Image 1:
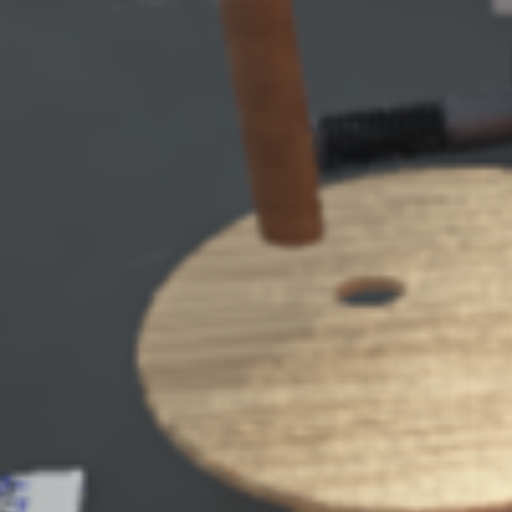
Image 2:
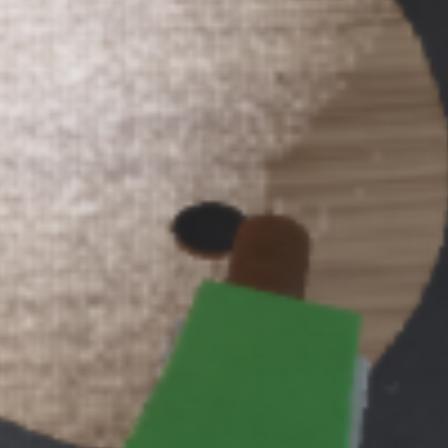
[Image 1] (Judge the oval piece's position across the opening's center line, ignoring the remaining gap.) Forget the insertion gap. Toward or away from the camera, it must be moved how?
Away from the camera
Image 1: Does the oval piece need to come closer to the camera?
No.
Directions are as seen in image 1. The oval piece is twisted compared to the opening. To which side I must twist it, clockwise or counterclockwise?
Counterclockwise
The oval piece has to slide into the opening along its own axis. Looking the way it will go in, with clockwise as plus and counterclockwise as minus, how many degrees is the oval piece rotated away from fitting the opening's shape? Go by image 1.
+15°
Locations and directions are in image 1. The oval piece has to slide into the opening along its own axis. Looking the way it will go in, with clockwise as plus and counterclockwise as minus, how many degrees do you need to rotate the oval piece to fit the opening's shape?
-15°
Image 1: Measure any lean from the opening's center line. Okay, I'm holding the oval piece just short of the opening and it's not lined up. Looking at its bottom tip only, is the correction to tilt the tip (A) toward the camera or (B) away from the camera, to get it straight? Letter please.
A
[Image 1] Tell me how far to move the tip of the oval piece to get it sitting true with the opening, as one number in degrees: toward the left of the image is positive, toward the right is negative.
2°
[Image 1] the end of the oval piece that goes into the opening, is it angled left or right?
right
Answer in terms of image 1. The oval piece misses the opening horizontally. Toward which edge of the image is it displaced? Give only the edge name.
left
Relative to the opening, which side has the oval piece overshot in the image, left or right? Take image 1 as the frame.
Left
